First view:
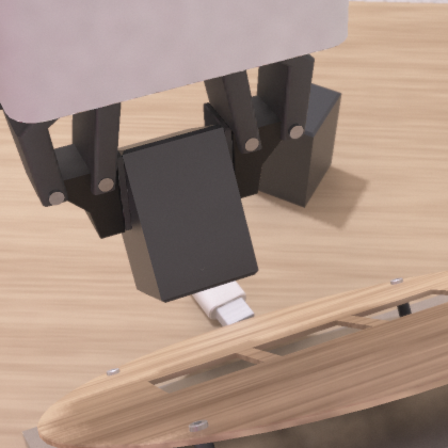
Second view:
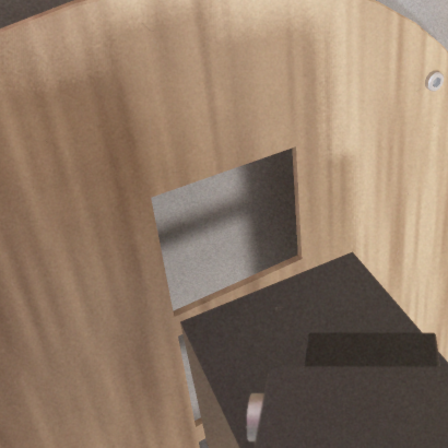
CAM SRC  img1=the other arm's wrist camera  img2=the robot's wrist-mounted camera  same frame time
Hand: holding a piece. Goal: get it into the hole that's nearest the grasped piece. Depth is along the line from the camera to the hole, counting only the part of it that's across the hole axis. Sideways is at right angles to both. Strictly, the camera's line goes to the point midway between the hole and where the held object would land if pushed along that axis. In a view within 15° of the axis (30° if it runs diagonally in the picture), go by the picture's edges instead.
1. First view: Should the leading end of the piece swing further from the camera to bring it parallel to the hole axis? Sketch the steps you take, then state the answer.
If it were straight, the piece would be seen about 85° from end-on
It's seen about 80° from end-on
Its rear end leans 85 - 80 = 5° nearer to the camera, so its leading end points further from the camera
Answer: no

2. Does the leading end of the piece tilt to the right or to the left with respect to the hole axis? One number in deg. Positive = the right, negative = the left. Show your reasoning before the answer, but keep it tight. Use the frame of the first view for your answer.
Leading end at (196, 283)
30 mm back along its center line: (172, 192)
If it were straight, that would be at (171, 192)
The difference has a component of 1.5 px to the right
At about 3.17 px/mm, that's 1.5 / 3.17 = 0.5 mm
Its rear end leans asin(0.5 / 30) = 1° that way, so its leading end points to the left
Answer: -1

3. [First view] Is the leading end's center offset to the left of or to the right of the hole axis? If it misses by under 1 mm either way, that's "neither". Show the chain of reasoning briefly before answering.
Leading end at (196, 283), hole at (204, 372)
Gap along the axis ≈ 29.1 mm
Pushed straight in, it lands at (221, 370)
Its miss has a component of 16.7 px to the right
Scale that way ≈ 3.08 px/mm
Offset = 16.7 / 3.08 = 5.4 mm
Answer: right

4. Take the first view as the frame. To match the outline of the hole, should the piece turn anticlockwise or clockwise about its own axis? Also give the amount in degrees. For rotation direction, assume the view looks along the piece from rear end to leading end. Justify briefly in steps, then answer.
Across its leading end, its midline runs from (153, 297) to (239, 270)
Matched to the hole, that would run from (152, 297) to (239, 270)
So it's rolled about 1° anticlockwise
Answer: 1 degree clockwise

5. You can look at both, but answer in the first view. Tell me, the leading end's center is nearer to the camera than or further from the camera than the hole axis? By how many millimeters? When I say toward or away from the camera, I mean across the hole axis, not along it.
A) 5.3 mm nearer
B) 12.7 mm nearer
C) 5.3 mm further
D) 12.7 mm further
A

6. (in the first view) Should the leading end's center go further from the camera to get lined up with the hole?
yes
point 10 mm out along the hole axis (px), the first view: (195, 342)
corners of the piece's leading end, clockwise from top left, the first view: (141, 292), (224, 266), (254, 274), (165, 302)
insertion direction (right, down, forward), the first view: [0.27, 0.96, 0.09]
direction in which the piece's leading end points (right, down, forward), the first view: [0.25, 0.95, 0.18]
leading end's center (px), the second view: (276, 343)
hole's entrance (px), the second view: (235, 231)
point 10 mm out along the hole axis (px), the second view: (256, 257)
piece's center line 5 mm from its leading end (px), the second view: (287, 362)
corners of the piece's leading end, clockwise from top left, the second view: (186, 319), (343, 255), (347, 363), (209, 430)
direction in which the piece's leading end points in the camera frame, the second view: [-0.52, -0.45, 0.73]
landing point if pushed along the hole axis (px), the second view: (210, 257)

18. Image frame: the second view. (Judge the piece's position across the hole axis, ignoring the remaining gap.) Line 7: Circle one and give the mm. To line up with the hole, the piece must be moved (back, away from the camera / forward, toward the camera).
Forward, toward the camera, 1.3 mm

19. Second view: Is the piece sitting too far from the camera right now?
Yes

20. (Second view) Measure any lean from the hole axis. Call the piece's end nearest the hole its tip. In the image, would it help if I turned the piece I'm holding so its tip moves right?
No
